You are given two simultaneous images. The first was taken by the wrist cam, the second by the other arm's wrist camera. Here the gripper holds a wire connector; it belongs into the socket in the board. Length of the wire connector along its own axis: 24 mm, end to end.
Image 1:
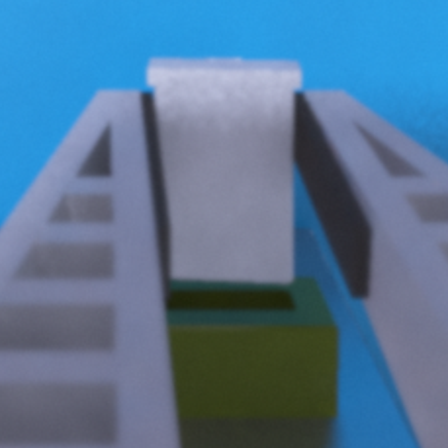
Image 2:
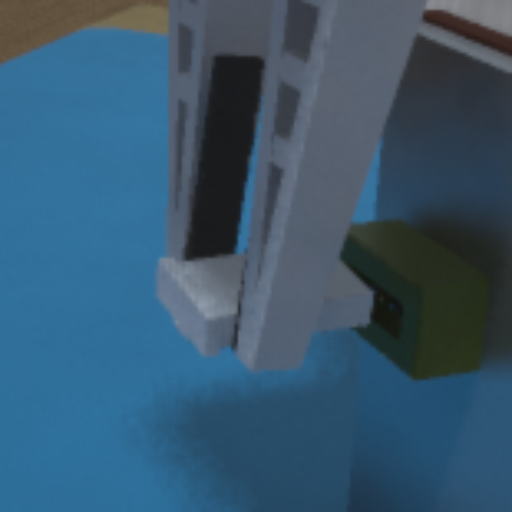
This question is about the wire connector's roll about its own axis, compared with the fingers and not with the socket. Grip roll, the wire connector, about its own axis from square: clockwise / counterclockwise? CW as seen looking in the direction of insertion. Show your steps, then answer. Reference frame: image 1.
Across its tip, its midline runs from (155, 270) to (290, 275)
Square in the fingers, that would run from (155, 273) to (289, 272)
So it's rolled about 6° clockwise
=> clockwise

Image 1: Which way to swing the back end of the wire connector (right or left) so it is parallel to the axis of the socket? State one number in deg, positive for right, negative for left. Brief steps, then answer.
Tip at (222, 273)
20 mm back along its center line: (223, 103)
If it were straight, that would be at (224, 104)
The difference has a component of 0.8 px left
At about 8.83 px/mm, that's 0.8 / 8.83 = 0.1 mm
Its back end leans asin(0.1 / 20) = 0° that way
=> 0

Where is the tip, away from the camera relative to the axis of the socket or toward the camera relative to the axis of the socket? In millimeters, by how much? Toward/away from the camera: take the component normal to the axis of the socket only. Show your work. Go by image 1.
Image 1: tip at (222, 273), socket at (225, 300)
Image 2: tip at (345, 282), socket at (372, 300)
Let g be the gap along the axis, d the offset away from image 1's camera, and s the offset to the right in image 1
s ≈ -0.4 mm
In image 1 it looks 2.9 mm out along the axis: 0.91 g + 0.42 d = 2.9
In image 2 it looks -2.9 mm across the axis (down is positive): 0.84 d - 0.54 s = -2.9
Solving: g = 4.9 mm, d = -3.7 mm
=> 3.7 mm toward

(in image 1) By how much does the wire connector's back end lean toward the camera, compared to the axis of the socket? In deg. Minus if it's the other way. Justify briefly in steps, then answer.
Tip at (222, 273)
20 mm back along its center line: (223, 103)
If it were straight, that would be at (224, 104)
The difference has a component of 1.2 px away from the camera
At about 2.34 px/mm, that's 1.2 / 2.34 = 0.5 mm
Its back end leans asin(0.5 / 20) = 1° that way, so its tip points toward the camera
=> -1

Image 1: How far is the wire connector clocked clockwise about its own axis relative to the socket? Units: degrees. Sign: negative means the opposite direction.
6
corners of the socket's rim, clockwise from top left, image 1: (156, 289), (289, 289), (297, 310), (159, 310)
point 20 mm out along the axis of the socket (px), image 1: (227, 136)
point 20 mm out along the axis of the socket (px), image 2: (242, 317)
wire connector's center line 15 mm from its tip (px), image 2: (246, 296)
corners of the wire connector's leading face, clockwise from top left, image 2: (322, 241), (375, 292), (371, 325), (318, 272)
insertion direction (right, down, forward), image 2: [0.91, -0.08, 0.42]
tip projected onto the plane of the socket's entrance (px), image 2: (377, 278)
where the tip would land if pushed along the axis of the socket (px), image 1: (222, 314)
